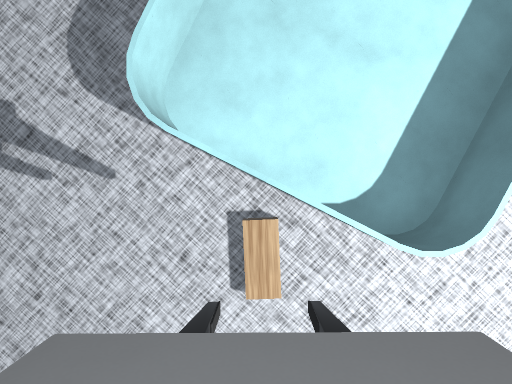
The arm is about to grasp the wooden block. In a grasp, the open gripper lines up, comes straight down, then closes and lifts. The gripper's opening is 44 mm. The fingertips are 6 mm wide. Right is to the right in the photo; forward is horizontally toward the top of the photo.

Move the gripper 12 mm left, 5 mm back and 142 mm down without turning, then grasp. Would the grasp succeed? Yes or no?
No

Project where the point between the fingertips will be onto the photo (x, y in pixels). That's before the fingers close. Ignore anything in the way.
[251, 251]

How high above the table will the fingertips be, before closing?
9 mm

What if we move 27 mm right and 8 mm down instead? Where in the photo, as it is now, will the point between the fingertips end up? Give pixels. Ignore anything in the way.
[315, 300]

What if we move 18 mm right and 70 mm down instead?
[287, 267]
